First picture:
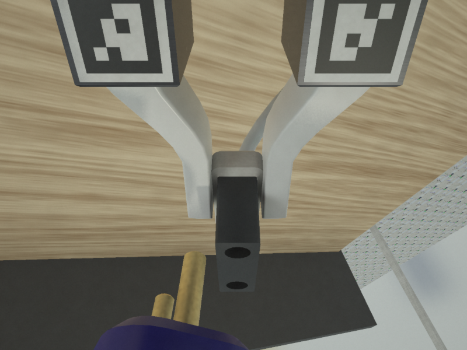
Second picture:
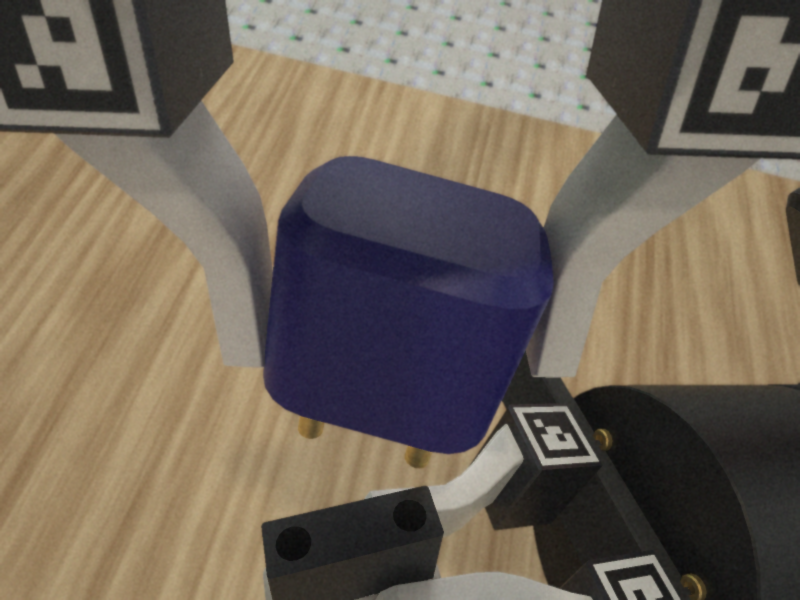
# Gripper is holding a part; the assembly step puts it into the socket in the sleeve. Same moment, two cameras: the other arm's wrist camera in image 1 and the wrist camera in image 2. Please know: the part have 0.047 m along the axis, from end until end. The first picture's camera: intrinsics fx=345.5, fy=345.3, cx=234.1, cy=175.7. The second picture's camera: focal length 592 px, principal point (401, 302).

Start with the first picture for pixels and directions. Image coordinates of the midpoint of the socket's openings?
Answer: (237, 270)

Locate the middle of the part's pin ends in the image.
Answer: (179, 278)

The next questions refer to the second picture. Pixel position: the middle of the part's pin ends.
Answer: (363, 445)

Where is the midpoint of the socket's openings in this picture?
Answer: (353, 528)

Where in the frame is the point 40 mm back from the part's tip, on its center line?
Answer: (414, 256)

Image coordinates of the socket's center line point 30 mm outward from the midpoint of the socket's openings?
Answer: (354, 417)

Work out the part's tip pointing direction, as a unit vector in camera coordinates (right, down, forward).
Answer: [-0.21, 0.77, 0.61]

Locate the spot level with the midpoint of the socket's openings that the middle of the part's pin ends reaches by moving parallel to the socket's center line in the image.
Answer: (362, 456)

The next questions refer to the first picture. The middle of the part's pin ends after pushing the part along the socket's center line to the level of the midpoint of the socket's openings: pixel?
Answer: (180, 262)

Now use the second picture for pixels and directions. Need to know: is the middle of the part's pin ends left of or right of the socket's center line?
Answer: right

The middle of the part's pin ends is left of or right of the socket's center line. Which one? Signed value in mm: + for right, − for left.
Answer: +1

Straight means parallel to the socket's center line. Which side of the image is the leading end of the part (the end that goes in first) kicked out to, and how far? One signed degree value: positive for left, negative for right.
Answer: 9°

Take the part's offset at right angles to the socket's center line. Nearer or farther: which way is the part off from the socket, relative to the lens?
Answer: Farther

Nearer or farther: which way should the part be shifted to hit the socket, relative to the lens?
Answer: Nearer

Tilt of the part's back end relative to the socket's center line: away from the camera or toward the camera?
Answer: away

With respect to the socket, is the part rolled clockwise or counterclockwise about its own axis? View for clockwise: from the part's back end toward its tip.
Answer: clockwise

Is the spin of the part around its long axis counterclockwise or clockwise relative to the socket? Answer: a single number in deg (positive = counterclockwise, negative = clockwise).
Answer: -26

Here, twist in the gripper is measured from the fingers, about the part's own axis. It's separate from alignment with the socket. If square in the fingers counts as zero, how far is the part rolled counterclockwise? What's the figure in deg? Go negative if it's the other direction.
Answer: -9
